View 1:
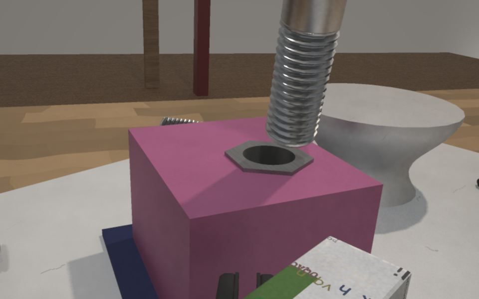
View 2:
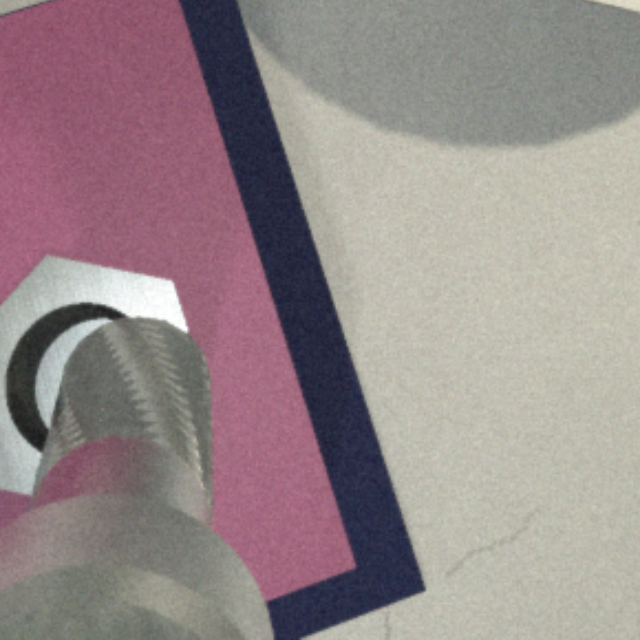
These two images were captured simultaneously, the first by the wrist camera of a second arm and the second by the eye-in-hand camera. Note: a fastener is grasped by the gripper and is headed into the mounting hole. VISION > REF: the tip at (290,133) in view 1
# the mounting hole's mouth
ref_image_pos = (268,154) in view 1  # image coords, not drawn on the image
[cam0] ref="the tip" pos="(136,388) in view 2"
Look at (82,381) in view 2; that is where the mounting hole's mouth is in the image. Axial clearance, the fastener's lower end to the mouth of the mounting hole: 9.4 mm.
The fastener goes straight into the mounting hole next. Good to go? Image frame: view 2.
No. Swing the fastener's rear end 18.5 deg up in the image, pivoting on its tip. Shift the fastener 7.4 mm left and 0.9 mm up in the image. Then slide it straight in.
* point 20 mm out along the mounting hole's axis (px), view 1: (272,105)
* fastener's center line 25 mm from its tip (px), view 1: (300,76)
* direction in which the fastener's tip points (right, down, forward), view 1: [-0.07, 0.77, 0.63]
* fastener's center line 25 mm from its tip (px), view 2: (127,458)
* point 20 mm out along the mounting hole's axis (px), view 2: (74,380)
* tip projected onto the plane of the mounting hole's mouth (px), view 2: (138,388)
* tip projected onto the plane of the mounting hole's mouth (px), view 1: (288,155)
